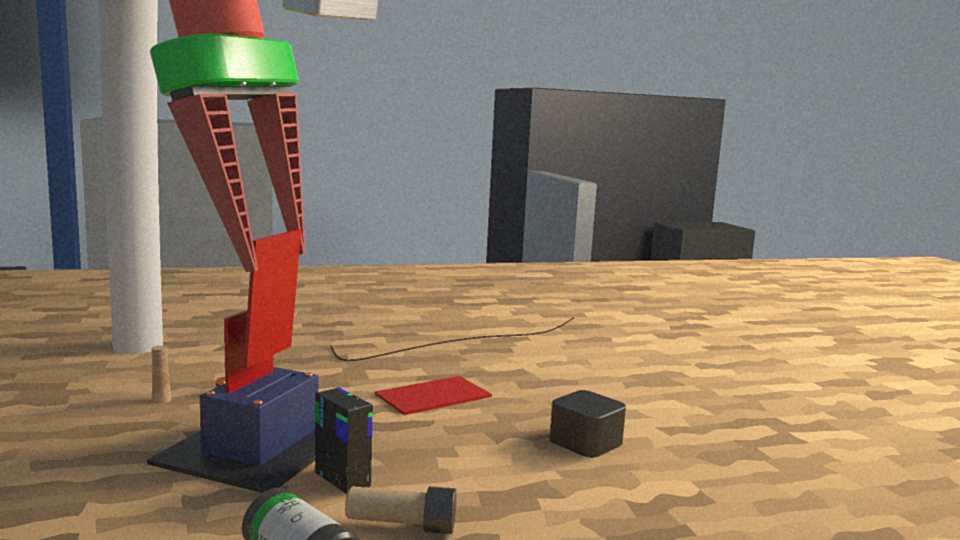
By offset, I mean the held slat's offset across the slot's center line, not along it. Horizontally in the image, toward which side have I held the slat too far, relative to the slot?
The left.

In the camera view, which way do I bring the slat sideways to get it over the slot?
To the right

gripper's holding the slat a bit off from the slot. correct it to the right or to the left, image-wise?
to the right

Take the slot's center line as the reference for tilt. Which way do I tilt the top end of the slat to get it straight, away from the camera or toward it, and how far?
Away from the camera, 3.9 degrees

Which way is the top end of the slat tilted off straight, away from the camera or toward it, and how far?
Toward the camera, 3.9 degrees

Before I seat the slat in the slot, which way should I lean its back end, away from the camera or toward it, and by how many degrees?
Away from the camera, by 3.9 degrees.

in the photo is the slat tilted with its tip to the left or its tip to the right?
left

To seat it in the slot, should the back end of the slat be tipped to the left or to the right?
left

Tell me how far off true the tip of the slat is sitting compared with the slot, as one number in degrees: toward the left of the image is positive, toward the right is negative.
4.5°

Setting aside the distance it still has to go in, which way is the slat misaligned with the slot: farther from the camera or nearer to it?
Nearer
